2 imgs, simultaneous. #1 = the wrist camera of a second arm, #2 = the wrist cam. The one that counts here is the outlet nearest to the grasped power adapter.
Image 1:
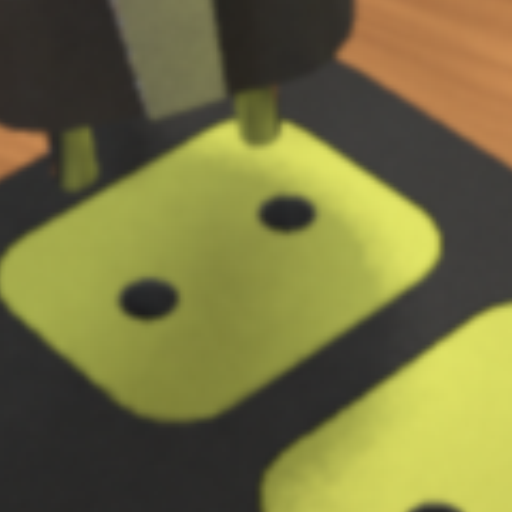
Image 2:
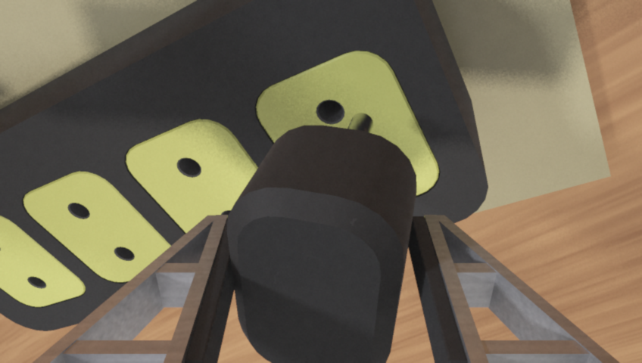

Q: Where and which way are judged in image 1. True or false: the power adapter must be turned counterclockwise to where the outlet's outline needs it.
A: True

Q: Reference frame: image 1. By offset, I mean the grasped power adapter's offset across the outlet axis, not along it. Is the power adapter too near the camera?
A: No

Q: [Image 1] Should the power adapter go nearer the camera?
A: Yes

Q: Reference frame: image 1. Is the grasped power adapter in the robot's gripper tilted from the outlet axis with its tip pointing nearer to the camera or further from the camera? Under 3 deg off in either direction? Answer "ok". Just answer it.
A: further

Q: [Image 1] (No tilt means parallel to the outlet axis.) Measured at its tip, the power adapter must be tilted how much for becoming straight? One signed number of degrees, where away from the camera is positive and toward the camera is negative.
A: -8°

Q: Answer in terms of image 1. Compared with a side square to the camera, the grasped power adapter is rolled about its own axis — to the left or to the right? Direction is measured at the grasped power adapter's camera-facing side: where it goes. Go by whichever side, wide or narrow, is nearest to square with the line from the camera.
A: right
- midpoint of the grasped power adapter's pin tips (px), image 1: (167, 155)
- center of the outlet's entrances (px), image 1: (219, 255)
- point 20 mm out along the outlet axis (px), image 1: (213, 104)
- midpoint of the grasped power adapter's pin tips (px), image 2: (359, 162)
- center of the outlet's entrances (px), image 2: (349, 144)
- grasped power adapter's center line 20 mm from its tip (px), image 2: (337, 223)
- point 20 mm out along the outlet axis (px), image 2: (340, 202)
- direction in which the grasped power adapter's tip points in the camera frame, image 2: [0.25, -0.56, 0.79]
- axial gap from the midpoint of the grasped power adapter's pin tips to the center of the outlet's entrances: 11.9 mm
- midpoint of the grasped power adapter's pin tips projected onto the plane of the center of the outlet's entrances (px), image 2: (363, 130)
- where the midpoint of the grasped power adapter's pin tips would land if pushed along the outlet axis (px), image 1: (173, 243)

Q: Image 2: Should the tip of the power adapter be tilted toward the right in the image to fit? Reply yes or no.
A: no

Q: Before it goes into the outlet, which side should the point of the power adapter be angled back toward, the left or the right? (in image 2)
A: It should be angled back toward the left.
